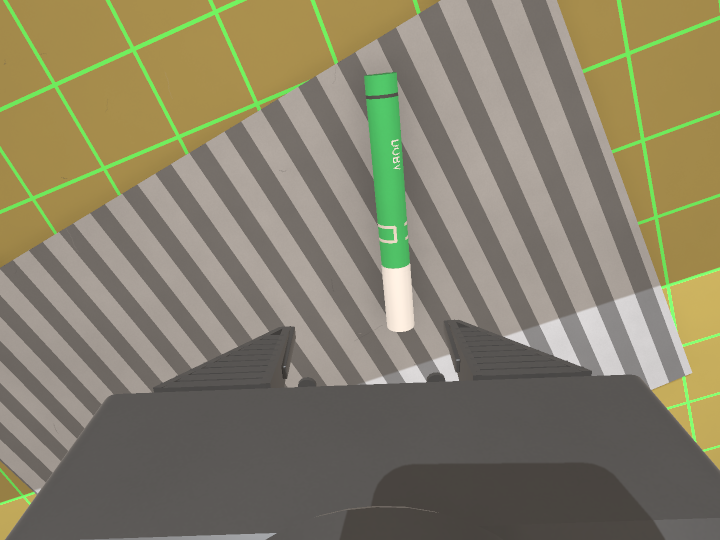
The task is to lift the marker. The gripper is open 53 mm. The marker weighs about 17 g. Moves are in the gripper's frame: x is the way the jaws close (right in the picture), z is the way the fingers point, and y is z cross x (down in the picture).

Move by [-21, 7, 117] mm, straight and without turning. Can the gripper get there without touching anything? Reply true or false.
false

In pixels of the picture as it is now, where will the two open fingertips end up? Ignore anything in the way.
[282, 240] and [375, 237]

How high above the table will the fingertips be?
-1 mm

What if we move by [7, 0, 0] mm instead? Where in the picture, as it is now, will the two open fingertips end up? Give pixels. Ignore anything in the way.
[316, 331] and [464, 325]

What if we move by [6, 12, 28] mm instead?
[319, 322] and [447, 317]

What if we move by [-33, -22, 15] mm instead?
[204, 262] and [347, 256]
